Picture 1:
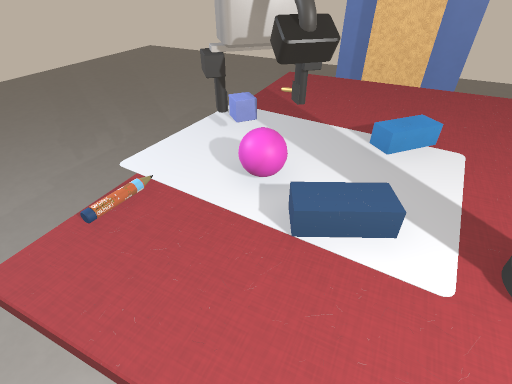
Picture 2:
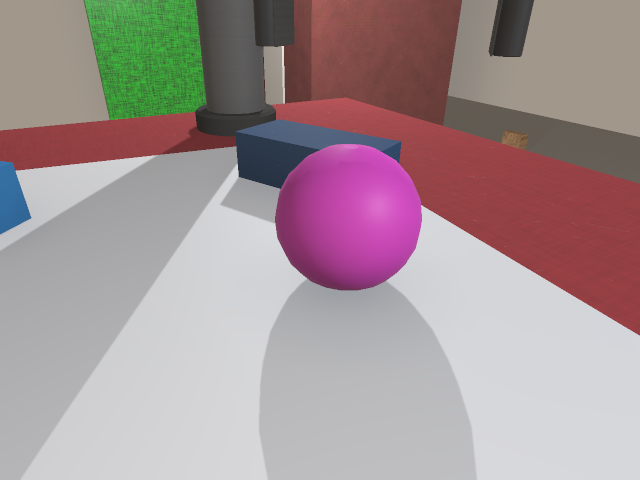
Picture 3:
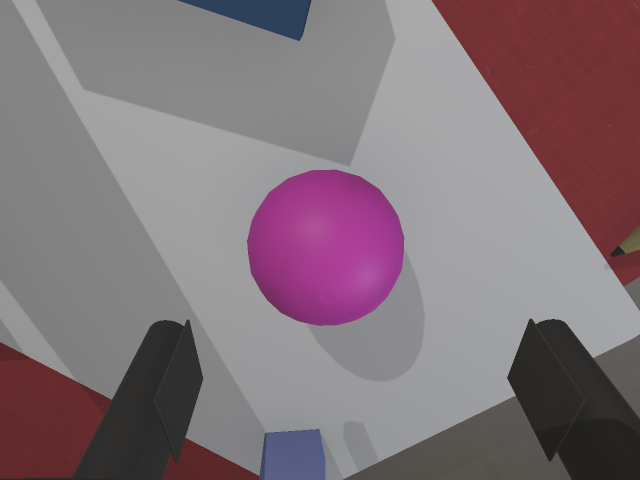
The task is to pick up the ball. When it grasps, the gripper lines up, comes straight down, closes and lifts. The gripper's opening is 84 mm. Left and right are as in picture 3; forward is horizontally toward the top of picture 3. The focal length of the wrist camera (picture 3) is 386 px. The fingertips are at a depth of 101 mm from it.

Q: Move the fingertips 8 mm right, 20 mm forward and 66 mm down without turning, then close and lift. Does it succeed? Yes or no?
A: No

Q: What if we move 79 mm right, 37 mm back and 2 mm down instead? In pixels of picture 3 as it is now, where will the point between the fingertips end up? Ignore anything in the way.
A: (600, 424)

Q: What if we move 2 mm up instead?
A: (357, 355)

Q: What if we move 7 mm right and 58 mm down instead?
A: (363, 236)

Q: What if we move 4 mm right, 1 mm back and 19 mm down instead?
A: (366, 306)
